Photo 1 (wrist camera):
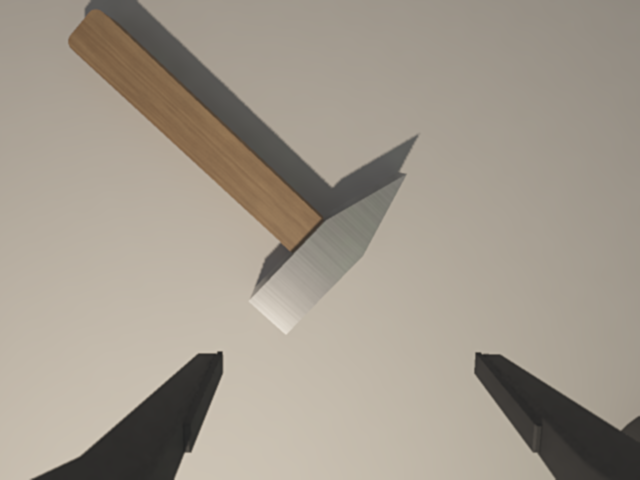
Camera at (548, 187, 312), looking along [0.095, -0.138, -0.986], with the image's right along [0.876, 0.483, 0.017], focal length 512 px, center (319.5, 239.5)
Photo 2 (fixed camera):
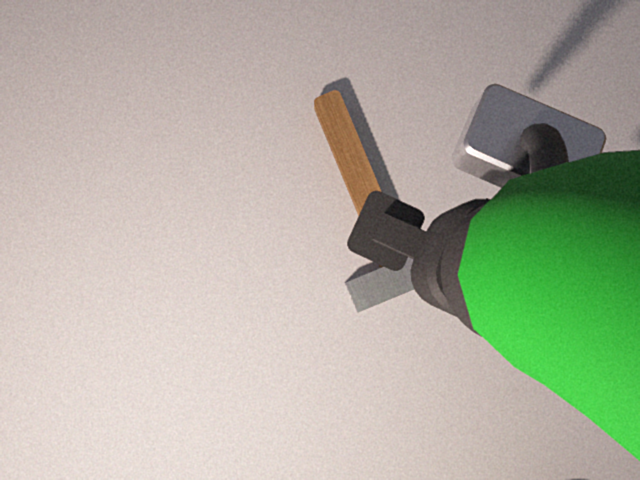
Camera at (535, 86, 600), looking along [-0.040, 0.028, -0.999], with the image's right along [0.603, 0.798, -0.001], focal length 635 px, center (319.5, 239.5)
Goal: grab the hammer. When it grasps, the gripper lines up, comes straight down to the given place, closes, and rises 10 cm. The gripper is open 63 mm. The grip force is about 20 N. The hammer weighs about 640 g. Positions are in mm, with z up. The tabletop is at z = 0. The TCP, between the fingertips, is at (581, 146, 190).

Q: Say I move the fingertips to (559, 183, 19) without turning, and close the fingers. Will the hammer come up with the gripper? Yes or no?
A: No

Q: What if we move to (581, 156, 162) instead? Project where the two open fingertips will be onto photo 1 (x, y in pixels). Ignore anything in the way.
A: (253, 298) and (461, 300)

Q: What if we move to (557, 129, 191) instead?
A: (103, 376) and (356, 376)

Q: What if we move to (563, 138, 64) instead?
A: (224, 256) and (352, 257)

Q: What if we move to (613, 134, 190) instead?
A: (310, 454) and (551, 454)
